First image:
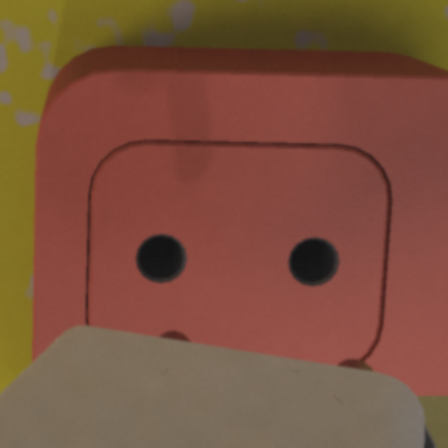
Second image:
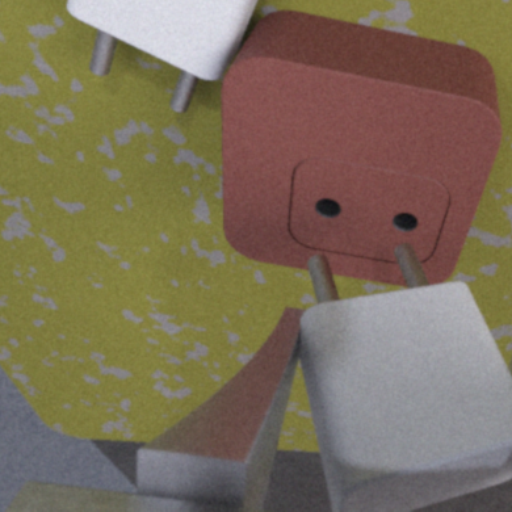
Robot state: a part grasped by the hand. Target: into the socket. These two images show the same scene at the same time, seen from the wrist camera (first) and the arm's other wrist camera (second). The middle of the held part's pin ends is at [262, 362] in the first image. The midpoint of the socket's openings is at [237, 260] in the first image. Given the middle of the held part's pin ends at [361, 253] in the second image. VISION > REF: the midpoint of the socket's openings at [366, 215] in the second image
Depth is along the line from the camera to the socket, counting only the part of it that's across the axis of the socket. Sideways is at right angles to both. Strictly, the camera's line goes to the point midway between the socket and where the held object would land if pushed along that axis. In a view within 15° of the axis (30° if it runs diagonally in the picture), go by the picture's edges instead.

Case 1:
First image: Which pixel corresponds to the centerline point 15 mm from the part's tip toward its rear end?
[230, 430]
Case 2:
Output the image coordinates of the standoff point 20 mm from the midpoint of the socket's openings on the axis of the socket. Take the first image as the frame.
[269, 329]
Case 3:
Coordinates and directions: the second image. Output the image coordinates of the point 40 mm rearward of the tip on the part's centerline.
[422, 431]
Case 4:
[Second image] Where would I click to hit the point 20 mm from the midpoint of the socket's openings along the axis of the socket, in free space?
[356, 277]
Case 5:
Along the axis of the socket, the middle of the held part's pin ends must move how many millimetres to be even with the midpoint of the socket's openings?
17 mm
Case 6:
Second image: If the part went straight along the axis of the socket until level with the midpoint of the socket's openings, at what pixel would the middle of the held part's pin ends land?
[369, 200]
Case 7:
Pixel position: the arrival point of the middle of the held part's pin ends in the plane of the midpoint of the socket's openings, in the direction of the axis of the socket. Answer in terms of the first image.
[235, 297]
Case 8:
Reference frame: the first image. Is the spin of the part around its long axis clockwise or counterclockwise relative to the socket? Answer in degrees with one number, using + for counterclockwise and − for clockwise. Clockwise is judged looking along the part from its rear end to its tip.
2
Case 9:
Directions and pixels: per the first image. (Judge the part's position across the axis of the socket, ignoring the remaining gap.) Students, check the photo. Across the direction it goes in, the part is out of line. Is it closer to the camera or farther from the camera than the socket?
Farther
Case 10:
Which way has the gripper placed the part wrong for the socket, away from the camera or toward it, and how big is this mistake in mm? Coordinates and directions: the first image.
Away from the camera, 4 mm.
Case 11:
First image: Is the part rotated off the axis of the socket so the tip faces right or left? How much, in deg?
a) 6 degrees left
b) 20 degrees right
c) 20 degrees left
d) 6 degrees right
b
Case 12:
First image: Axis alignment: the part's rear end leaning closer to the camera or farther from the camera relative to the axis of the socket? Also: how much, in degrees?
Closer, 10 degrees
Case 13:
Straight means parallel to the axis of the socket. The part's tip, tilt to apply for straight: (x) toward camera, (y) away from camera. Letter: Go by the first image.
x
